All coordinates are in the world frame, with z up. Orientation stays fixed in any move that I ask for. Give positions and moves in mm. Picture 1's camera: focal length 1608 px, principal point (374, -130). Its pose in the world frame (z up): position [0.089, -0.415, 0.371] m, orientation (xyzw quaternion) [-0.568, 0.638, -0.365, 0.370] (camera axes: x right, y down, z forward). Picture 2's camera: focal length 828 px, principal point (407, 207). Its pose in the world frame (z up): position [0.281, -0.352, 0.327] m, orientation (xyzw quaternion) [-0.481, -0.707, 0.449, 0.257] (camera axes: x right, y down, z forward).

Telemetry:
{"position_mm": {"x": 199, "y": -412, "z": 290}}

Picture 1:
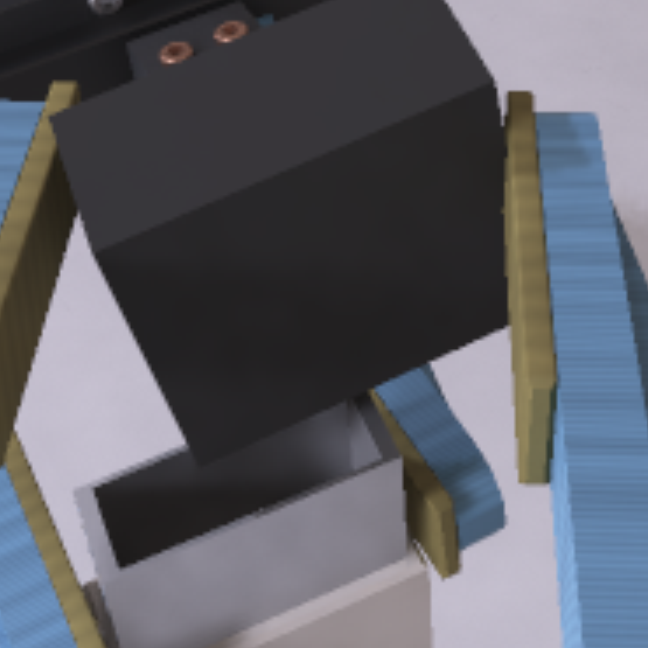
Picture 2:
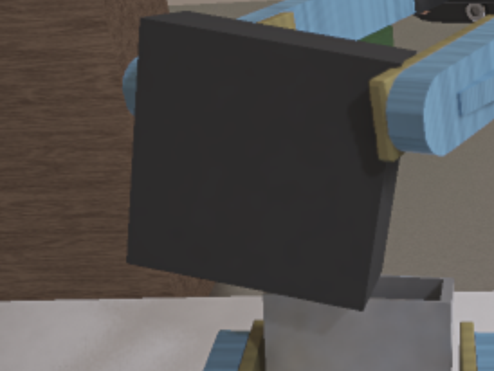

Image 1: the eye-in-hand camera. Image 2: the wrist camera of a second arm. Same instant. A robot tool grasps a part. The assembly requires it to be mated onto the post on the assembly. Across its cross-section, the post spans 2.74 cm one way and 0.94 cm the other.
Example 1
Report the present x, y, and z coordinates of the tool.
{"x": 199, "y": -412, "z": 290}
